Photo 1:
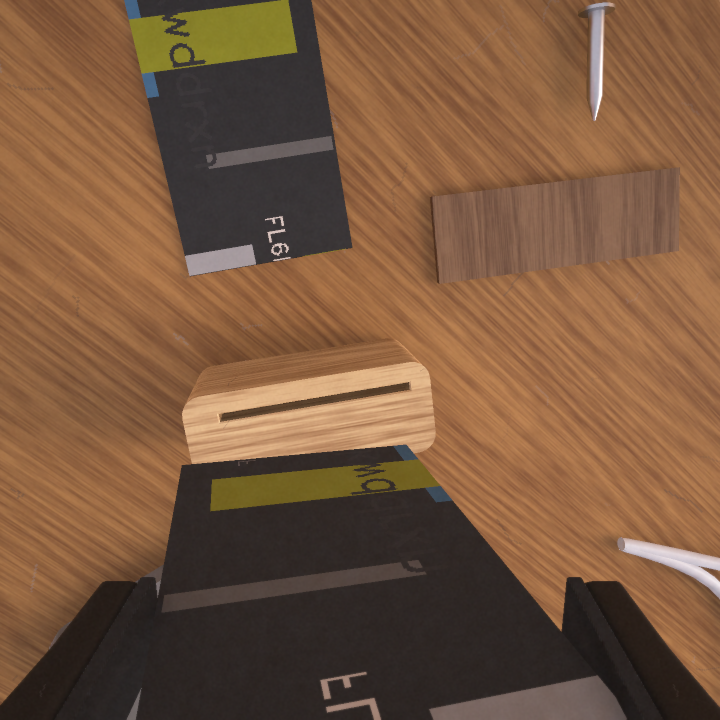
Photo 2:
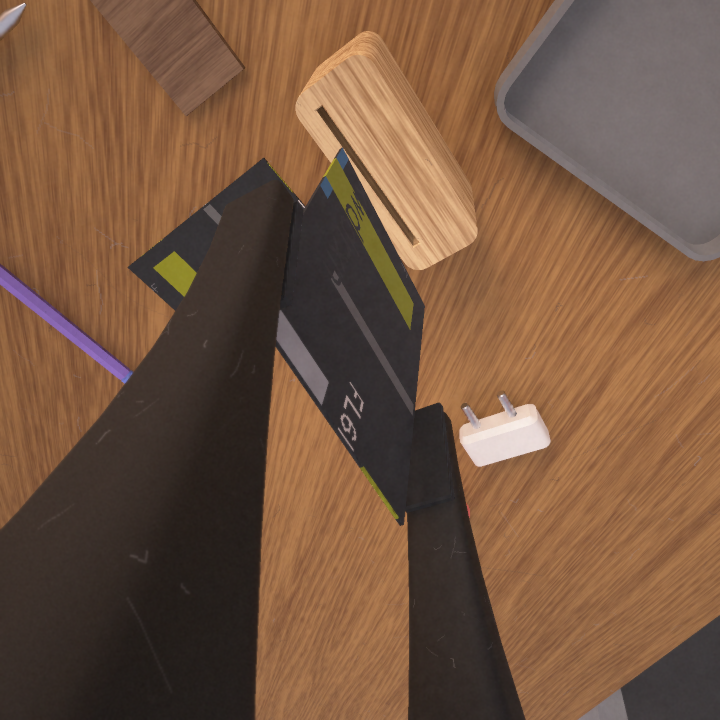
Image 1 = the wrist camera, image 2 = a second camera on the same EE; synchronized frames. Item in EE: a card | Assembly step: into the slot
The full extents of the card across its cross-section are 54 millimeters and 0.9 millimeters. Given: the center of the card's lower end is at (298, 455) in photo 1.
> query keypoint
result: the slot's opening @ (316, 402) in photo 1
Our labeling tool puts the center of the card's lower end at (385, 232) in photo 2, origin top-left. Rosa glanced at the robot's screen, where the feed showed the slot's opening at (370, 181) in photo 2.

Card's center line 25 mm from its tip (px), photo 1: (313, 502)
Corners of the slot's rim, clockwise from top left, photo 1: (218, 414), (409, 382), (409, 390), (220, 422)
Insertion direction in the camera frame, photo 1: [-0.15, -0.22, 0.96]
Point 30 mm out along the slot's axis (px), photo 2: (362, 222)
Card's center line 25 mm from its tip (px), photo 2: (375, 270)
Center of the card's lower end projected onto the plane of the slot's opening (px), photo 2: (390, 192)
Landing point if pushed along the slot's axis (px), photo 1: (295, 416)

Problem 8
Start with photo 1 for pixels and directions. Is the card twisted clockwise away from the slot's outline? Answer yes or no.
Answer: Yes

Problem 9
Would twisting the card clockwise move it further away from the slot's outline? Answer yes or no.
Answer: Yes

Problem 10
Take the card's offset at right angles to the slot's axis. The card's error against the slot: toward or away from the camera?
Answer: Away

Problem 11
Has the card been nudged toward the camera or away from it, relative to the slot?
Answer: Away from it

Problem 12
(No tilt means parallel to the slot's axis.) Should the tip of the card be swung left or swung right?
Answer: It should be swung right.

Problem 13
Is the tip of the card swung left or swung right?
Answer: It's swung left.
